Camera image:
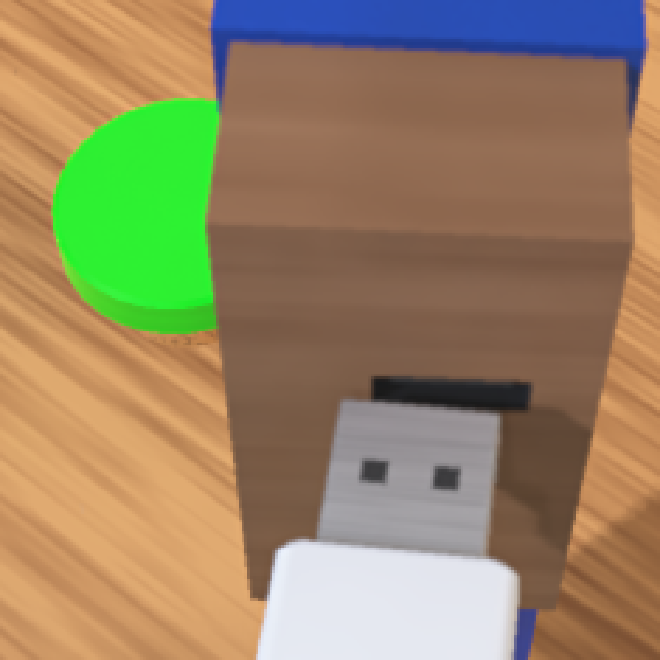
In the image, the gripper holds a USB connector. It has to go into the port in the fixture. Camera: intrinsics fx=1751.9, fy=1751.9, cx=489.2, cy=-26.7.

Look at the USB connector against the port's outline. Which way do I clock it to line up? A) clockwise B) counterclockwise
A
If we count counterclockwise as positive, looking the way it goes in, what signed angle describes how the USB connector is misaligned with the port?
3°
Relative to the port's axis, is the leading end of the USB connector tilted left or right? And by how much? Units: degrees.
Right, 5°
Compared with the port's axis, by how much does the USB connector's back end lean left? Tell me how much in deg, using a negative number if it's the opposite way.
5
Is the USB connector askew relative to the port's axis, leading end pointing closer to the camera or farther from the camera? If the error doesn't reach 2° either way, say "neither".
neither
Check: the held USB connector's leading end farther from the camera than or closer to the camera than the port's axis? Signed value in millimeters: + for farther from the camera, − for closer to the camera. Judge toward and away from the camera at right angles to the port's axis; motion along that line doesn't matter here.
-2
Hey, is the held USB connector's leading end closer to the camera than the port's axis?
Yes
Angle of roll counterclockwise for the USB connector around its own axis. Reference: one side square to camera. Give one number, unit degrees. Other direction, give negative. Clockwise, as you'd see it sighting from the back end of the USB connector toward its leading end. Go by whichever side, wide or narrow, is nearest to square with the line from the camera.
6
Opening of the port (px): (450, 394)
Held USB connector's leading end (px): (421, 418)
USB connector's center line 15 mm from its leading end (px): (393, 612)
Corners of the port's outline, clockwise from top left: (370, 375), (533, 381), (528, 412), (370, 406)
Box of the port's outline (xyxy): [370, 375, 533, 412]
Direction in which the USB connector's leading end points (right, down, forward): [0.10, -0.74, 0.66]
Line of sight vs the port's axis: 62°
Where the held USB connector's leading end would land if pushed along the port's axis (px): (422, 381)
